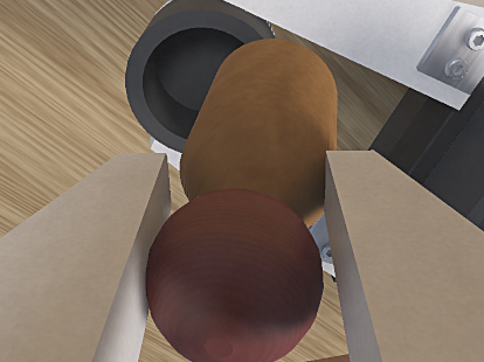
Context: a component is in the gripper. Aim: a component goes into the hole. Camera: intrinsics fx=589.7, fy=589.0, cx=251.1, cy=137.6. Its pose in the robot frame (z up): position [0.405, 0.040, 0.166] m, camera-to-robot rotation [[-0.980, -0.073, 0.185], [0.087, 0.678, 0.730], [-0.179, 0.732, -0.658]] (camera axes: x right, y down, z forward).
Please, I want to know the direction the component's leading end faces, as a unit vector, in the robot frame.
[0.07, 0.29, -0.95]
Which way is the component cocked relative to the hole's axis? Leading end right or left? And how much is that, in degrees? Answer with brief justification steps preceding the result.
Leading end at (274, 96)
50 mm back along its center line: (237, 262)
If it were straight, that would be at (285, 236)
The difference has a component of 44.3 px left
At about 7.6 px/mm, that's 44.3 / 7.6 = 5.8 mm
Its tail end leans asin(5.8 / 50) = 7° that way, so its leading end points right
Answer: right, 7°
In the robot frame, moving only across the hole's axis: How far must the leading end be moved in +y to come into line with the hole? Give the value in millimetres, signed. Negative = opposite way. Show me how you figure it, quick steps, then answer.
Move right ≈ -15.0 mm, along [-0.98, 0.16, -0.14]
Move away from the camera ≈ 1.1 mm, along [0.09, 0.91, 0.39]
y: -15.0 × 0.16 + 1.1 × 0.91 = -1.4 mm
Answer: -1.4
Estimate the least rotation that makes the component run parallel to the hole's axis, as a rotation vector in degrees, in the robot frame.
[5, -7, -2]
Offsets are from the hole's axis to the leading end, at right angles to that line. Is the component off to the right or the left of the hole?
It's off to the right.
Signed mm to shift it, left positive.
15.0 mm
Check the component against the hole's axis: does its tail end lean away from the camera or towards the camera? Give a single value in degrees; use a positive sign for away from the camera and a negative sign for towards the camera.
6
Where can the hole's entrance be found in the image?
(203, 87)
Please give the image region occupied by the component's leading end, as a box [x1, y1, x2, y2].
[216, 40, 334, 147]
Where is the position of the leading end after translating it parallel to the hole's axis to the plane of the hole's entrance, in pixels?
(273, 87)
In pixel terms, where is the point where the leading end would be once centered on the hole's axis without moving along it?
(201, 95)
